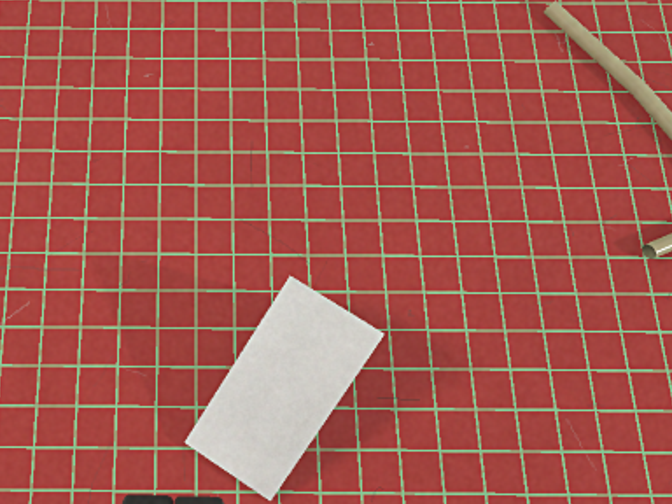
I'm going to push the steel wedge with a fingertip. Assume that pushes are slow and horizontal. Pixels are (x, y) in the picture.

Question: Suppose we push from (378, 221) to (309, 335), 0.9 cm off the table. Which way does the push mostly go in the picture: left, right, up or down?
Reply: down

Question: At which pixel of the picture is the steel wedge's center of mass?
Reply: (290, 370)

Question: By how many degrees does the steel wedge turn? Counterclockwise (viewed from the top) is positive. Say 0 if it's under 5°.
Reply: 0
